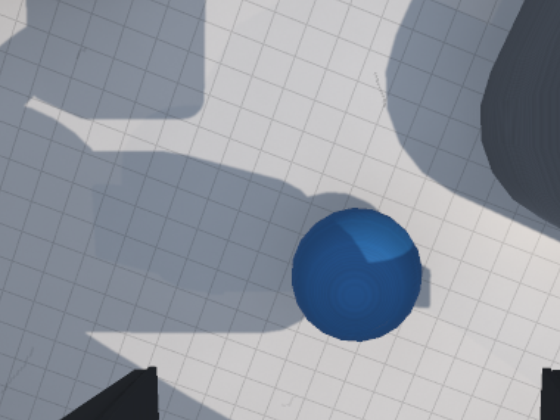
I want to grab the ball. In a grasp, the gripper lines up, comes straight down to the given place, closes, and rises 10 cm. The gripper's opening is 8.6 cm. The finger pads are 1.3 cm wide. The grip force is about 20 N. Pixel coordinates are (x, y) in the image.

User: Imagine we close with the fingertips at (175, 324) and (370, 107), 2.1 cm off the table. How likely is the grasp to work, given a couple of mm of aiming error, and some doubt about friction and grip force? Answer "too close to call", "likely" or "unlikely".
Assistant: unlikely
